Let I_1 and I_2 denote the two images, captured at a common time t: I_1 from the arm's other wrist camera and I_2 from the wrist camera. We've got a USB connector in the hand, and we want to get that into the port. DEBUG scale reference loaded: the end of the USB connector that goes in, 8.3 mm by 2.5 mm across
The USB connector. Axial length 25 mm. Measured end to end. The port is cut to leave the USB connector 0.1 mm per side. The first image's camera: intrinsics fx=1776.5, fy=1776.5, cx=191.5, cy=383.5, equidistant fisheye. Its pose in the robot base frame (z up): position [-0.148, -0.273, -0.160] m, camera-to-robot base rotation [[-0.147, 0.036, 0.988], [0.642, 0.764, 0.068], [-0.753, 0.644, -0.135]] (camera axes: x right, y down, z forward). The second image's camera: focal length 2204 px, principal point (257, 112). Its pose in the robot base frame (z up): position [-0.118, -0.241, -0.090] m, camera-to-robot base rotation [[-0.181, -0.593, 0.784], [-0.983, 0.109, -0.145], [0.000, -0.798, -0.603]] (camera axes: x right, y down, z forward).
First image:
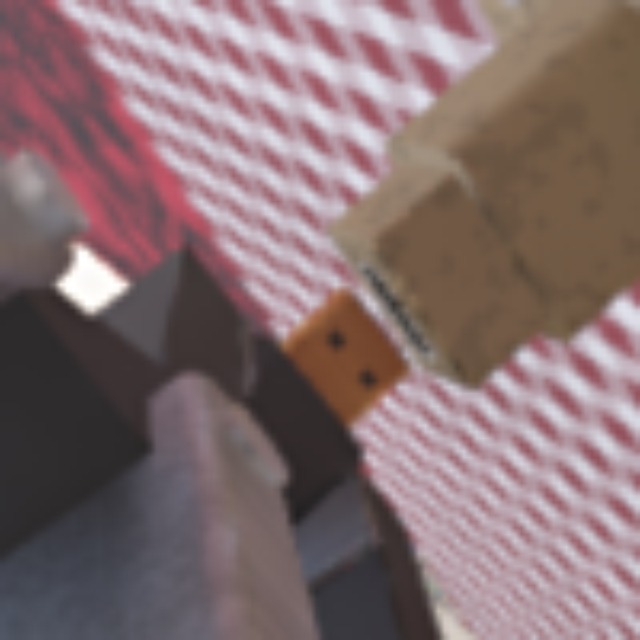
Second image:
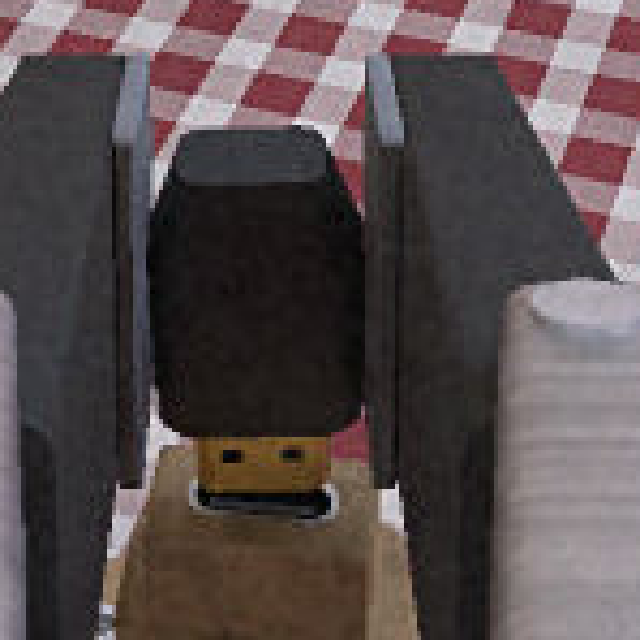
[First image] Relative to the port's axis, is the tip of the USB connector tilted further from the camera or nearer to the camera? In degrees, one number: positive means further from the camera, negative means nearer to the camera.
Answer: -0.4
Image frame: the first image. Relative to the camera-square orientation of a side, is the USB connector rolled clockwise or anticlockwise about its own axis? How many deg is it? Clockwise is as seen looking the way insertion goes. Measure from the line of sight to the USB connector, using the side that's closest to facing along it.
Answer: 17.3° clockwise
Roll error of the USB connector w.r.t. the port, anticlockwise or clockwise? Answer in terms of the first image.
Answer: Anticlockwise
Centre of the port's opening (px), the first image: (397, 311)
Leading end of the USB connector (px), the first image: (379, 327)
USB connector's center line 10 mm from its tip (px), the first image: (277, 420)
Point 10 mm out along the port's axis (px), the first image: (294, 401)
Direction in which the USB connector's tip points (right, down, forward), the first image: [0.74, -0.67, 0.13]
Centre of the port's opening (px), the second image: (263, 498)
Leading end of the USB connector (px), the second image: (263, 478)
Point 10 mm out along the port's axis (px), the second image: (263, 380)
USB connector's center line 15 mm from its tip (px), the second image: (256, 295)
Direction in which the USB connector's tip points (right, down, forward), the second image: [0.03, 0.80, 0.60]
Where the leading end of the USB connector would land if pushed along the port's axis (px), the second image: (263, 499)
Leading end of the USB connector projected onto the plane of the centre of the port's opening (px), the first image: (397, 311)
